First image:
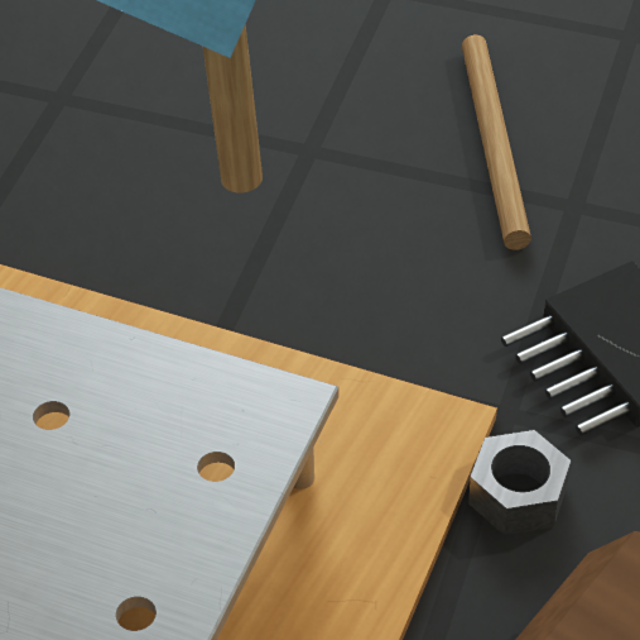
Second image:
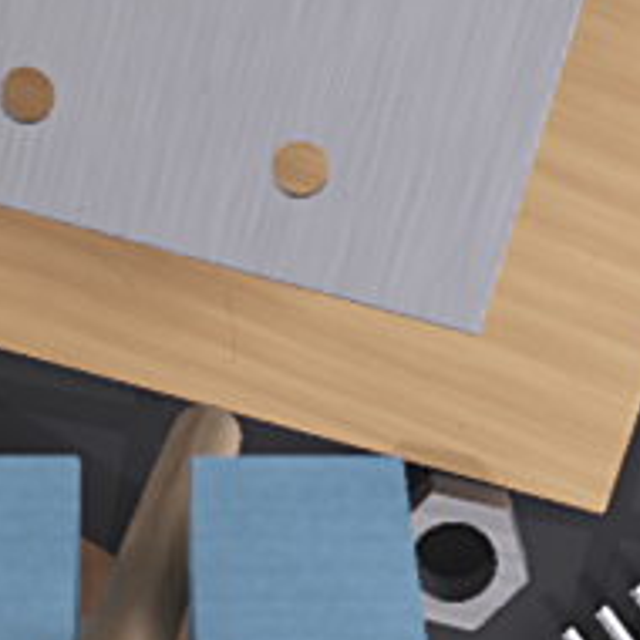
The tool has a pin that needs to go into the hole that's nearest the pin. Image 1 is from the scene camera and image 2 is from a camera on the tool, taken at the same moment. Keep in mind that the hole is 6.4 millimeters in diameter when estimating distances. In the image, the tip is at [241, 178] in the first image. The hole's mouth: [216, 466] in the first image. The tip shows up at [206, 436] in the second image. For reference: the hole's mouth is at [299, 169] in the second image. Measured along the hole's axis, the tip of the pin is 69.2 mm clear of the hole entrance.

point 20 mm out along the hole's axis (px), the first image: [207, 389]
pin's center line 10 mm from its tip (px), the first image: [234, 121]
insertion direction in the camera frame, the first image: [0.00, 0.65, 0.76]
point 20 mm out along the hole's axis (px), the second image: [286, 208]
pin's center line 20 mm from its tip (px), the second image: [179, 507]
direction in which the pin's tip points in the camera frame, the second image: [0.13, -0.30, 0.94]
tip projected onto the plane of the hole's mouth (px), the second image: [270, 246]
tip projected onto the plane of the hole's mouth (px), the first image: [263, 485]
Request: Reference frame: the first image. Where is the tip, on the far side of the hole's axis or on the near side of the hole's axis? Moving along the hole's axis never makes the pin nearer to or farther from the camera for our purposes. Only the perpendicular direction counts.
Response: near side
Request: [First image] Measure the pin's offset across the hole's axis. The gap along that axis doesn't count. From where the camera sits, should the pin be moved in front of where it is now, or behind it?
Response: behind
